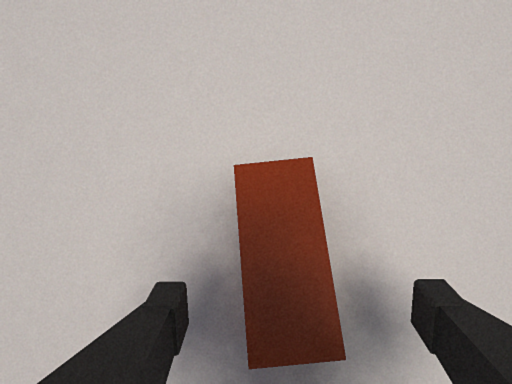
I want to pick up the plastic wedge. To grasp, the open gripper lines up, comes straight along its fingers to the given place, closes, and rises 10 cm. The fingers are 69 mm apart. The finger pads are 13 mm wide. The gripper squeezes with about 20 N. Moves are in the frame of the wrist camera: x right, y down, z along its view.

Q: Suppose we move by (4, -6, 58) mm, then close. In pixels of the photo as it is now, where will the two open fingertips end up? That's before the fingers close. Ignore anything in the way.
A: (217, 256) and (370, 254)

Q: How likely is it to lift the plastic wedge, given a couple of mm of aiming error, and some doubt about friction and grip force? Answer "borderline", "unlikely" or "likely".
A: borderline

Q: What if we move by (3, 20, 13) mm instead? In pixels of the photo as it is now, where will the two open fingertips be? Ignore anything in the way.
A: (203, 351) and (407, 349)

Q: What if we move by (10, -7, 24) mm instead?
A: (226, 267) and (415, 265)
